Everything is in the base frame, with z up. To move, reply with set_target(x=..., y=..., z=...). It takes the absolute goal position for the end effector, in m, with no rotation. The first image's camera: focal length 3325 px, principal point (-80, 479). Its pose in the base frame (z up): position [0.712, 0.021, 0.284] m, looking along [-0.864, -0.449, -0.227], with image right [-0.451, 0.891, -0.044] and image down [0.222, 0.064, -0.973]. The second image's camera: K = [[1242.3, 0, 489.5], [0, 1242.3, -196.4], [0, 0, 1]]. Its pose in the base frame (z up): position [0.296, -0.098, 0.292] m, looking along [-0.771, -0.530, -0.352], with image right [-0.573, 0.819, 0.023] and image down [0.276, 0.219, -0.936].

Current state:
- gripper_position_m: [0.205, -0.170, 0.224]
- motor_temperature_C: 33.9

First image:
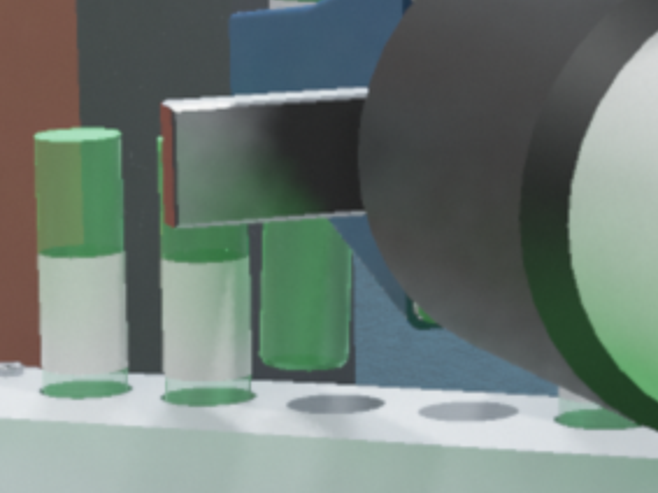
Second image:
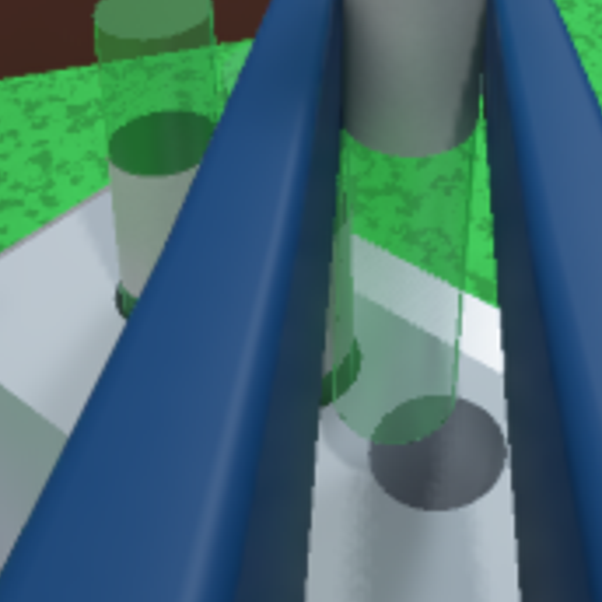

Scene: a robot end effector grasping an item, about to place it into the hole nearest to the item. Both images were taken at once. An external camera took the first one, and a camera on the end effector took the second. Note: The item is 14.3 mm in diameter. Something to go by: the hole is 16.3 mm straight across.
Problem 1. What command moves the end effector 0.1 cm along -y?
set_target(x=0.205, y=-0.171, z=0.224)
